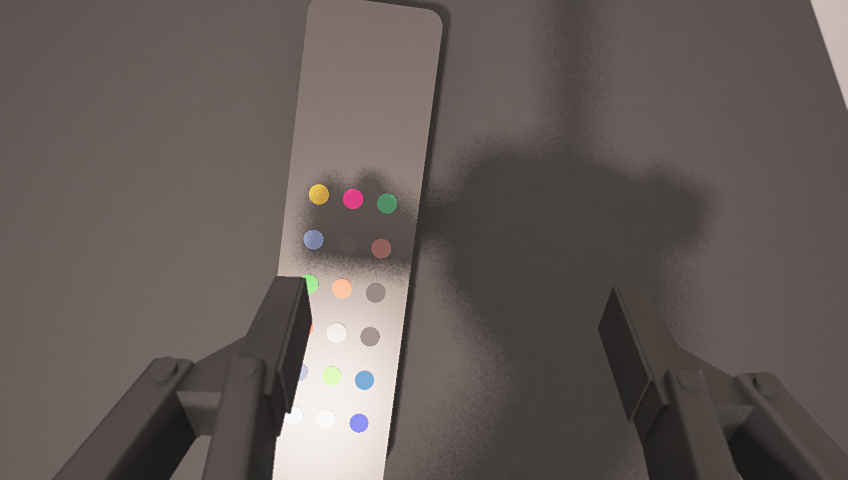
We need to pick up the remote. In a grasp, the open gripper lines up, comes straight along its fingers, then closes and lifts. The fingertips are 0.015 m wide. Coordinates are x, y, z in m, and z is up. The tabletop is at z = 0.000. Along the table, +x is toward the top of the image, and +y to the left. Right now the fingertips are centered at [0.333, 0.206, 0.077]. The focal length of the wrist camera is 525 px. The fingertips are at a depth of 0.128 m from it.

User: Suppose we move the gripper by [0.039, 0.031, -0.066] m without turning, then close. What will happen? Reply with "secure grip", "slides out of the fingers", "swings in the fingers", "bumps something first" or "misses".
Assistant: secure grip

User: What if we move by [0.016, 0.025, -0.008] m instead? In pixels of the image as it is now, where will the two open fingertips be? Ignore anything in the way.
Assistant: [216, 231] and [498, 239]

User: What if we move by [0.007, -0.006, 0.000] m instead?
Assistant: [332, 271] and [628, 279]
